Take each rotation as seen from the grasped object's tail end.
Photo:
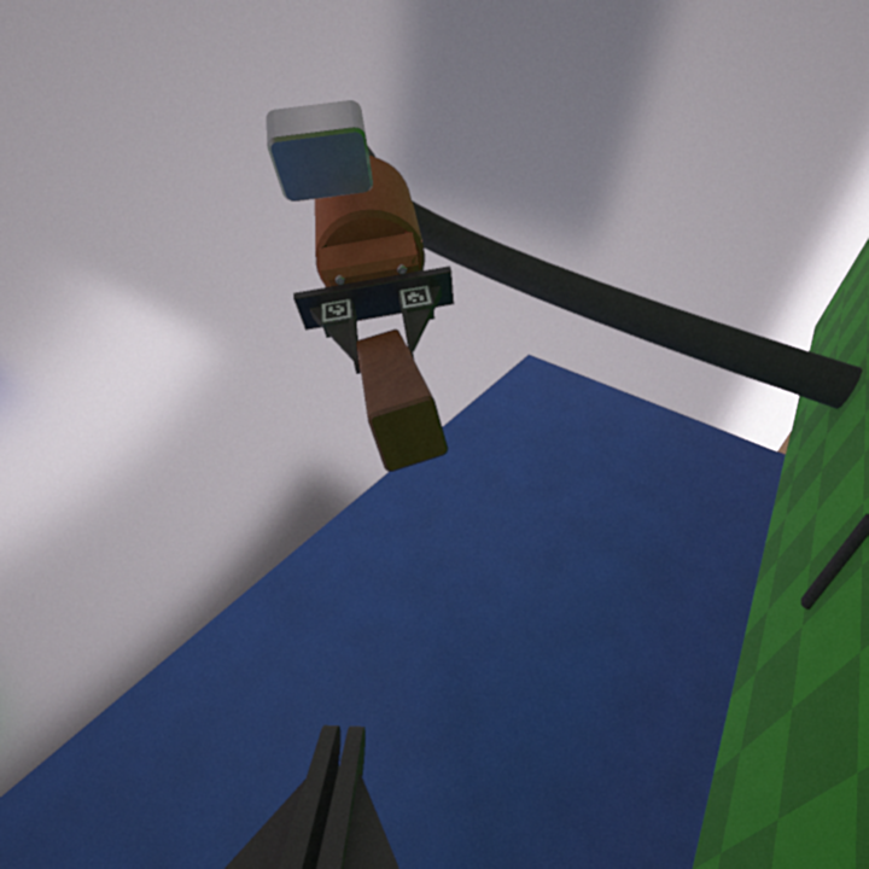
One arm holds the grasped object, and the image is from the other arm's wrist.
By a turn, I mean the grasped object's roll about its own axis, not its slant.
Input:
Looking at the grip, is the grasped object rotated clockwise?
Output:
Yes
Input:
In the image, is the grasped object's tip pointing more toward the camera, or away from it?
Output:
Toward
